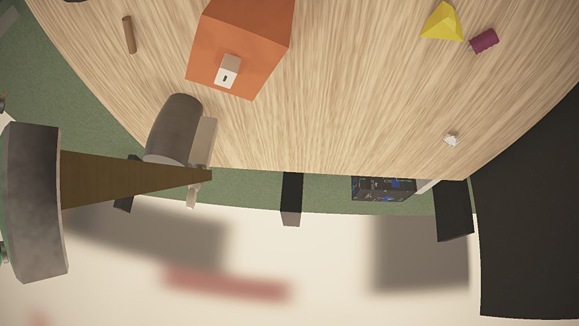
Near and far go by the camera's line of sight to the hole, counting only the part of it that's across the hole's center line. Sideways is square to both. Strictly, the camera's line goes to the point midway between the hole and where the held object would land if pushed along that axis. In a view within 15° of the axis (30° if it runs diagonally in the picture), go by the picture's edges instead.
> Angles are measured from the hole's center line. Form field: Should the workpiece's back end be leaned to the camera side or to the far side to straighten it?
The back end should be leaned 2° to the camera side.
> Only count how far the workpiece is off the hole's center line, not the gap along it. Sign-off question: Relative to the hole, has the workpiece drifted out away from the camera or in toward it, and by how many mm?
Out away from the camera, 2 mm
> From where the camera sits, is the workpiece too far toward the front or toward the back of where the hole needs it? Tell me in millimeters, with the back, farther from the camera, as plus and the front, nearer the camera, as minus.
+2 mm
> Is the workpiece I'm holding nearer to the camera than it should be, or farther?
It's farther than it should be.
